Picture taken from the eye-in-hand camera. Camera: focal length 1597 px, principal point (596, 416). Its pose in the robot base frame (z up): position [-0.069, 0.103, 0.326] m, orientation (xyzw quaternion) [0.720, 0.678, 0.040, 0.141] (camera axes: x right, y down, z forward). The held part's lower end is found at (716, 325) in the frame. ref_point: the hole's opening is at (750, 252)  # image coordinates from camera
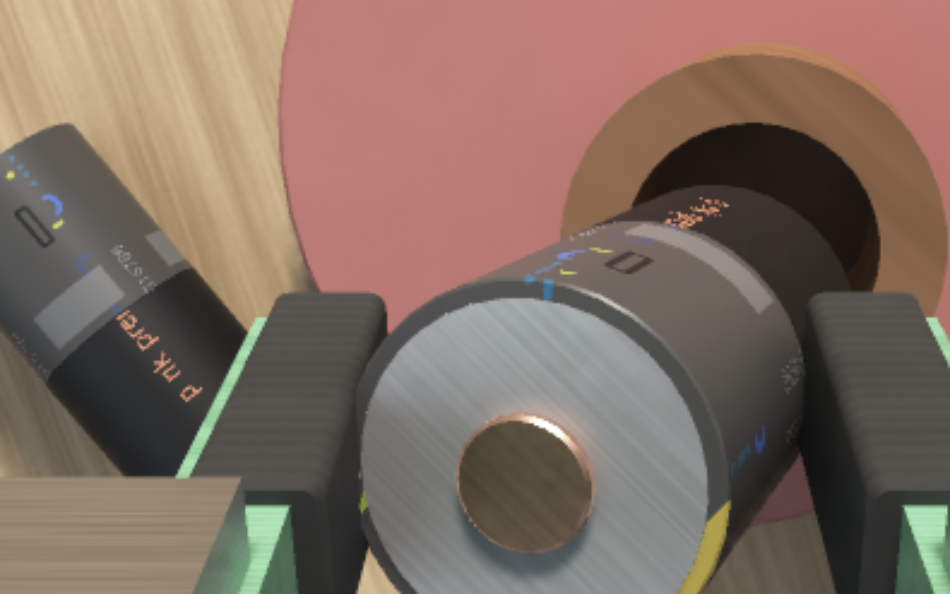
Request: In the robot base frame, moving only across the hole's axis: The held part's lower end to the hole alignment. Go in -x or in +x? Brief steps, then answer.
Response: Move right ≈ 2.0 mm, along [0.08, 1.00, 0.00]
Move down in the image ≈ -2.8 mm, along [1.00, -0.08, 0.00]
x: 2.0 × 0.08 + -2.8 × 1.0 = -2.6 mm
=> -x
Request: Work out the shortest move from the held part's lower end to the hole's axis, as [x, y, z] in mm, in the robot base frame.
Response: [-2.7, 2.2, 0.0]
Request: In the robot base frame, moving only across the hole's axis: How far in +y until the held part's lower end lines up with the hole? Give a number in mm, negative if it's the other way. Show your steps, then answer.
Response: Move right ≈ 2.0 mm, along [0.08, 1.00, 0.00]
Move down in the image ≈ -2.8 mm, along [1.00, -0.08, 0.00]
y: 2.0 × 1.0 + -2.8 × -0.08 = 2.2 mm
=> 2.2
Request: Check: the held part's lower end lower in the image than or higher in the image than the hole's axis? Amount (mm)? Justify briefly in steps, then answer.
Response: Tip at (716, 325), hole at (750, 252)
Gap along the axis ≈ 25.2 mm
Pushed straight in, it lands at (731, 278)
Its miss has a component of 26.3 px down in the image
Scale that way ≈ 9.26 px/mm
Offset = 26.3 / 9.26 = 2.8 mm
=> 2.8 mm lower
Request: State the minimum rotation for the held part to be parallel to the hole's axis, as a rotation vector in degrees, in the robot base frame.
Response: [-10, 1, 0]
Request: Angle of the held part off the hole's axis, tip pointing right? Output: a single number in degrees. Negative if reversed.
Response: 10
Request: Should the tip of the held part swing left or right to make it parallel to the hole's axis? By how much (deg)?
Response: 10 degrees left
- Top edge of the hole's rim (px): (753, 122)
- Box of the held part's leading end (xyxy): [583, 185, 856, 460]
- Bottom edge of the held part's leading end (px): (714, 460)
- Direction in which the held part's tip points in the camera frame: [0.31, -0.25, 0.92]
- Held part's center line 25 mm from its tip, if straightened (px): (696, 391)
